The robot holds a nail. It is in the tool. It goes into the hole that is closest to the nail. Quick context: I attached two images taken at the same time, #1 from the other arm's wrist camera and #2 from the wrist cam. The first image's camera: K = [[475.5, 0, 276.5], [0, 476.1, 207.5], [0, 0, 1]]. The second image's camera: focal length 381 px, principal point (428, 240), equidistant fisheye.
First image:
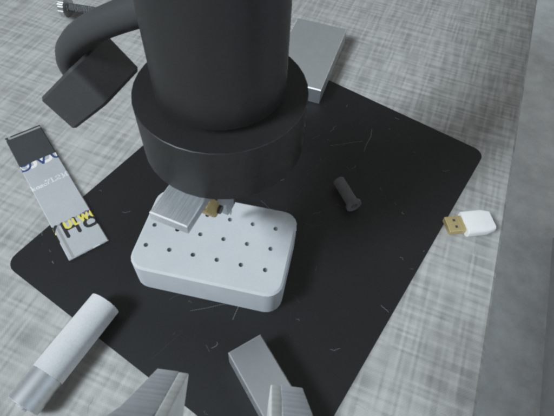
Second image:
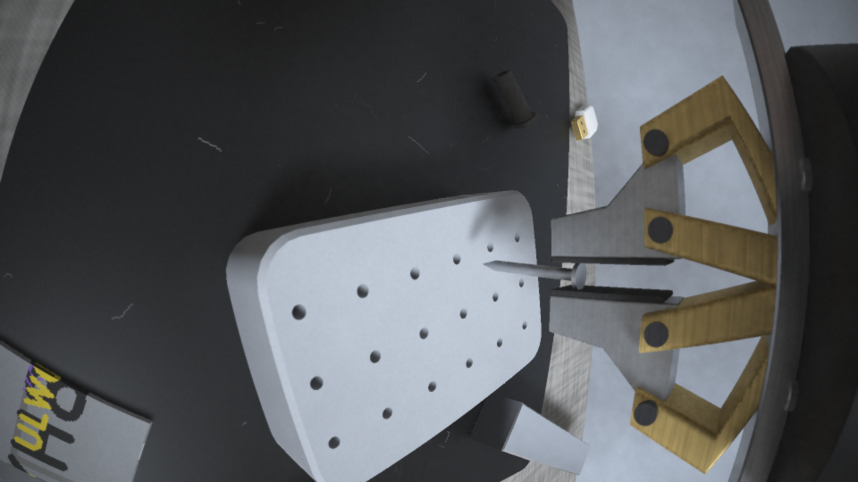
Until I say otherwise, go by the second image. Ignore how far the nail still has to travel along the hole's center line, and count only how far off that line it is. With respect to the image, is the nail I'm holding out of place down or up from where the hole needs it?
down
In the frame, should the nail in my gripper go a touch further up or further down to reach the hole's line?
up
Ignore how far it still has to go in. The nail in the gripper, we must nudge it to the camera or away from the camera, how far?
To the camera, 1.4 mm.
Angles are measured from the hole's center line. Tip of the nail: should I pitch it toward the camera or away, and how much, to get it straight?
Toward, 2.4°
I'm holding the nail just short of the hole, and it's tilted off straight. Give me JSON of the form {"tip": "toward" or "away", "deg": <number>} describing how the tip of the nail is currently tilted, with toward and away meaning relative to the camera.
{"tip": "away", "deg": 2.4}
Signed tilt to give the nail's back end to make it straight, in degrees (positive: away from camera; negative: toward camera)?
+2.4°
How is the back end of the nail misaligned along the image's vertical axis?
Tilted down
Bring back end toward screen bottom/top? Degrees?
Toward screen top, 3.3°
